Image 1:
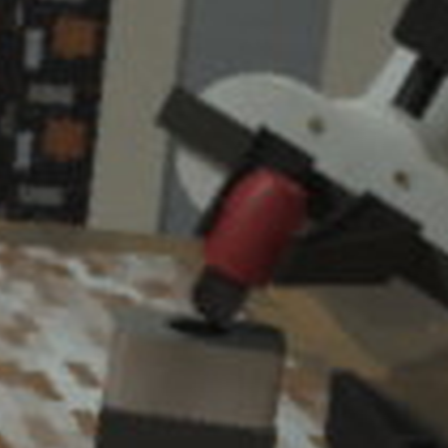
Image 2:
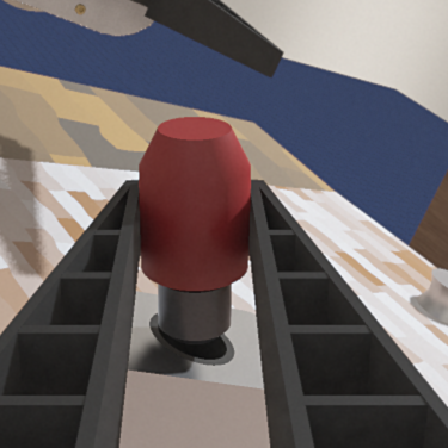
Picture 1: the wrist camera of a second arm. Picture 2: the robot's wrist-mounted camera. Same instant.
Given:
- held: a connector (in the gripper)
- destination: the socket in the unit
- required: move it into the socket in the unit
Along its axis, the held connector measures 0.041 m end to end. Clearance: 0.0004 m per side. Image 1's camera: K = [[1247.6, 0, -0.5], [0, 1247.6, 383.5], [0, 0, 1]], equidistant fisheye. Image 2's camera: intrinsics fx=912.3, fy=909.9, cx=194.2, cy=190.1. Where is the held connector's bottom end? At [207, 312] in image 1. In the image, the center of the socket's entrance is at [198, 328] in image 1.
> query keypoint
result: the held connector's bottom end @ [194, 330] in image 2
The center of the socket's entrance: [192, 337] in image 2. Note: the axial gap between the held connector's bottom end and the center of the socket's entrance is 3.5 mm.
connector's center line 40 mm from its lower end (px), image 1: [282, 183]
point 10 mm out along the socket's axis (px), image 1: [203, 291]
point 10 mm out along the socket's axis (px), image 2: [211, 294]
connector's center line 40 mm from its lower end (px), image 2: [194, 130]
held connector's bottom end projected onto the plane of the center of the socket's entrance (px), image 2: [188, 345]
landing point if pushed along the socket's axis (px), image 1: [206, 325]
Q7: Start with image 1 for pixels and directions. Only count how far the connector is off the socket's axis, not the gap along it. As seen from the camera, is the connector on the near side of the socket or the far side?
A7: far
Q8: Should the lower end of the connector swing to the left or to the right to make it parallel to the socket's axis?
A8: right
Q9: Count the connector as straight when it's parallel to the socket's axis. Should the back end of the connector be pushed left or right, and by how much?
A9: Left, 21°
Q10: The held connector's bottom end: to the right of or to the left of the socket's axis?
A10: right
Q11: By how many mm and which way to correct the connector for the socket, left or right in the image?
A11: 2 mm left
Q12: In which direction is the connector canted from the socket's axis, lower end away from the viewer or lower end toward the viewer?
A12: away
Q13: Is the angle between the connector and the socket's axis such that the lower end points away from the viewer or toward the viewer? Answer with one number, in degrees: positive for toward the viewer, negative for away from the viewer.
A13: -4
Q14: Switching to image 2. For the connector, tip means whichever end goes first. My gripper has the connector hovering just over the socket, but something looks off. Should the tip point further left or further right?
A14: Further left.
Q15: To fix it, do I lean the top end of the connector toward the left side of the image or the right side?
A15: Right side
